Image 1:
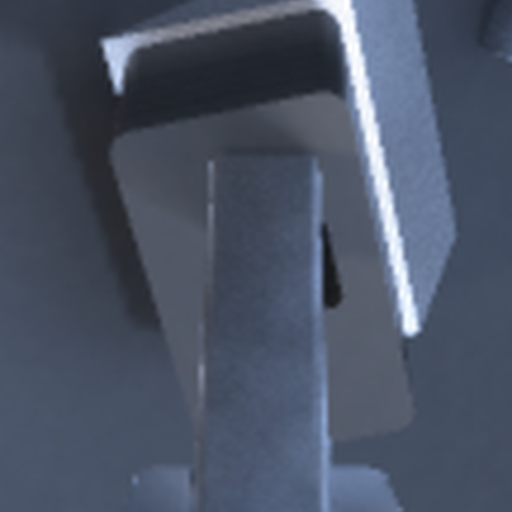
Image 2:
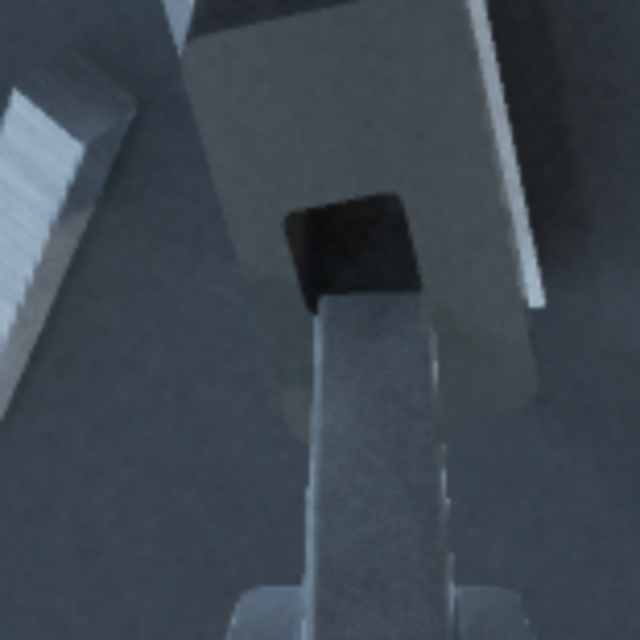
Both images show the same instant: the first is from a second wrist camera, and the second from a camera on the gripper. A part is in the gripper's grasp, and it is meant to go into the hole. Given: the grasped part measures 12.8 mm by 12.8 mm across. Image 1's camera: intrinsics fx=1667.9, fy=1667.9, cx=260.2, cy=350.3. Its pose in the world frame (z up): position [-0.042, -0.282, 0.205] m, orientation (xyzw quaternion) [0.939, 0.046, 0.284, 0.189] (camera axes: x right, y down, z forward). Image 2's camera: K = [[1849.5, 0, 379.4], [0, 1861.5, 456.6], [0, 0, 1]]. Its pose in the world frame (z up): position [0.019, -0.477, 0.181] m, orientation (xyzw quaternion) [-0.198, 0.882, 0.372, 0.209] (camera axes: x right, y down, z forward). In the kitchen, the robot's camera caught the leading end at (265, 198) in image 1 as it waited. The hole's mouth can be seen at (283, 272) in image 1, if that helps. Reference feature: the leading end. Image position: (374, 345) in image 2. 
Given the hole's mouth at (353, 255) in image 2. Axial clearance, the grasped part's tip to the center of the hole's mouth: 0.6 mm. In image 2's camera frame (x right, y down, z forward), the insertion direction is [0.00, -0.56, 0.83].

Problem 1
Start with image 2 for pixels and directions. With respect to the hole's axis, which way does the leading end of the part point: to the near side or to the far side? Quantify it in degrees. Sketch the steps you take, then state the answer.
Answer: If it were straight, the part would be seen about 31° from end-on
It's seen about 27° from end-on
Its back end leans 31 - 27 = 4° to the near side, so its leading end points to the far side
=> 4° to the far side
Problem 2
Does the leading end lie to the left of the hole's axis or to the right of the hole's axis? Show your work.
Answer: Leading end at (374, 345), hole at (353, 255)
Gap along the axis ≈ 0.6 mm
Pushed straight in, it lands at (374, 343)
Its miss has a component of 22.6 px right
Scale that way ≈ 8.99 px/mm
Offset = 22.6 / 8.99 = 2.5 mm
=> Right
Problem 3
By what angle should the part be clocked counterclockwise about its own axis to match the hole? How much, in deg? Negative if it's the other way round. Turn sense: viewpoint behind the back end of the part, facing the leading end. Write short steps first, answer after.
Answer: Across its leading end, its midline runs from (318, 346) to (431, 345)
Matched to the hole, that would run from (319, 357) to (430, 334)
So it's rolled about 13° clockwise
=> 13
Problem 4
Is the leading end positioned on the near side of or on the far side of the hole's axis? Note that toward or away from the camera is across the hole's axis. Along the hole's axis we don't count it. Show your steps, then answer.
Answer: Image 2: leading end at (374, 345), hole at (353, 255)
Image 1: leading end at (265, 198), hole at (283, 272)
Let g be the gap along the axis, d the offset away from image 2's camera, and s the offset to the right in image 2
s ≈ 2.5 mm
In image 2 it looks 10.0 mm out along the axis: 0.47 g + 0.88 d - 0.01 s = 10.0
In image 1 it looks -9.1 mm out along the axis: 0.52 g - 0.85 d - 0.04 s = -9.1
Solving: g = 0.7 mm, d = 11.0 mm
=> Far side
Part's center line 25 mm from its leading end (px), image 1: (263, 321)
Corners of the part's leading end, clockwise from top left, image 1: (211, 152), (318, 153), (316, 241), (213, 241)
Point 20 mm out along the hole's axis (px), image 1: (285, 362)
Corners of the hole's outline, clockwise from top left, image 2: (279, 214), (399, 189), (425, 296), (309, 319)
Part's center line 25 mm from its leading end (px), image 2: (376, 459)
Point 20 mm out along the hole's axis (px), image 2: (351, 350)
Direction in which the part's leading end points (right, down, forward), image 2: [-0.01, -0.51, 0.86]
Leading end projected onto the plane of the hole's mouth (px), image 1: (265, 195)
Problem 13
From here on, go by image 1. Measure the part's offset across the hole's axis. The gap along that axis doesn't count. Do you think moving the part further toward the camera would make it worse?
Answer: Yes
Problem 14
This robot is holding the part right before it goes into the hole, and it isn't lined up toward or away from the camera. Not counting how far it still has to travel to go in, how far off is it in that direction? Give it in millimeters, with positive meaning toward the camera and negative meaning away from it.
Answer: +11.1 mm
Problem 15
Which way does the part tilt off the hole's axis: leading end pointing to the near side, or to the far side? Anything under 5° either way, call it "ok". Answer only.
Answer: ok
